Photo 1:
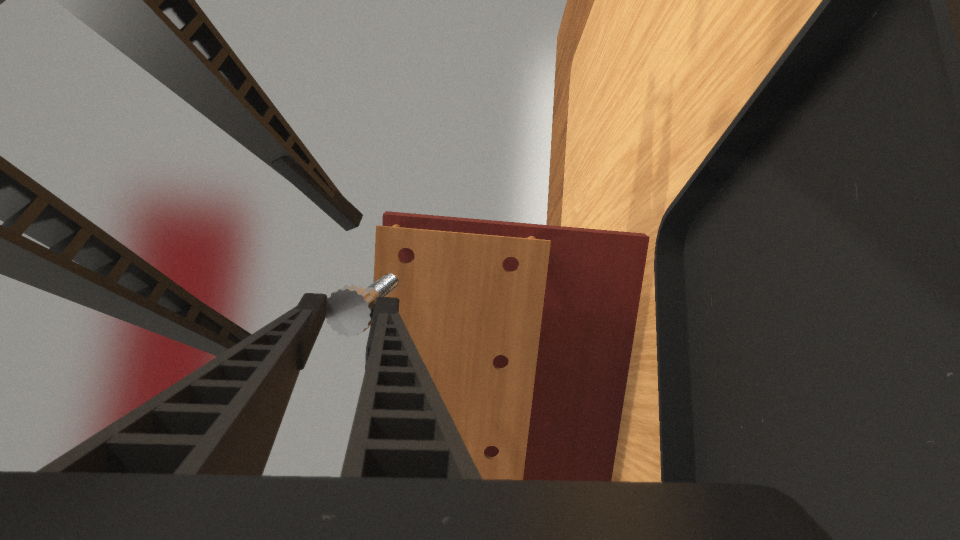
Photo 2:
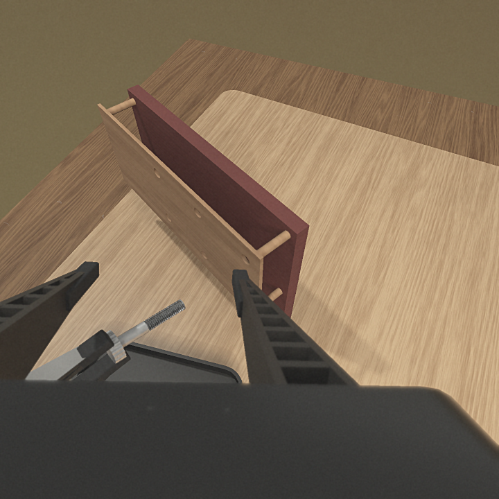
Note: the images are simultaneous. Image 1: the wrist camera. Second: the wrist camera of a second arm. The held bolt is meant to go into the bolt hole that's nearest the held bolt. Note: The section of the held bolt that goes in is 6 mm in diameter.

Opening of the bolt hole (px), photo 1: (406, 256)
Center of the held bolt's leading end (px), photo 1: (390, 281)
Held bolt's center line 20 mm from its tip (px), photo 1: (371, 295)
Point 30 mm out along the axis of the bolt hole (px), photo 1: (396, 273)
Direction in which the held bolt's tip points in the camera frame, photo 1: [0.17, -0.21, 0.96]
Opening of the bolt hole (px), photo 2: (245, 259)
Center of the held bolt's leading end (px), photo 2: (182, 304)
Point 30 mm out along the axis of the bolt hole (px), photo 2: (200, 291)
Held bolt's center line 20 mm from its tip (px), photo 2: (147, 325)
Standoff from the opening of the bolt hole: 41.6 mm
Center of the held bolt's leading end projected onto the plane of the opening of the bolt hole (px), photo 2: (245, 259)
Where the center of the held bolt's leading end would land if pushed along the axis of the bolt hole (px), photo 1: (405, 255)
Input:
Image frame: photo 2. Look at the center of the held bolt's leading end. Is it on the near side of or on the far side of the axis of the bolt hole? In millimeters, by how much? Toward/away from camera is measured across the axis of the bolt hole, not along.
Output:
Near side, 0.4 mm
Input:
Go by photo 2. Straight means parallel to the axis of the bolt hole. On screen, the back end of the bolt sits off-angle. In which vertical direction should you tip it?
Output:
Down
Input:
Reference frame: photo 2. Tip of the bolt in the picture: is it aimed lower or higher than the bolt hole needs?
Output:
lower
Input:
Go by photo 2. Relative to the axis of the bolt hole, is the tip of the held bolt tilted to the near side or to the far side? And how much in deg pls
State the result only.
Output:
Far side, 9°
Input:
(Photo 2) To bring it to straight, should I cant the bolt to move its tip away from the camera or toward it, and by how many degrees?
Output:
Tip toward the camera, 9°
